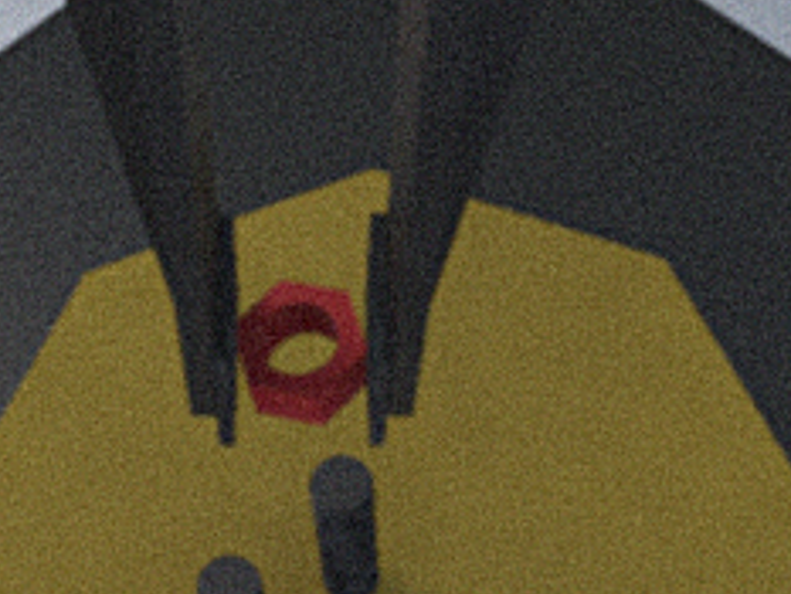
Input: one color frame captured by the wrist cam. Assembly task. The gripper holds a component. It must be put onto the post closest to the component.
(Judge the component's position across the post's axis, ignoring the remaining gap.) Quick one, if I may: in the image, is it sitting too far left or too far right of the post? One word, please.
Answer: left

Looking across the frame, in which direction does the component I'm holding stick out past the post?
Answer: To the left.

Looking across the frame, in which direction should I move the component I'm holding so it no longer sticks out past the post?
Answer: To the right.
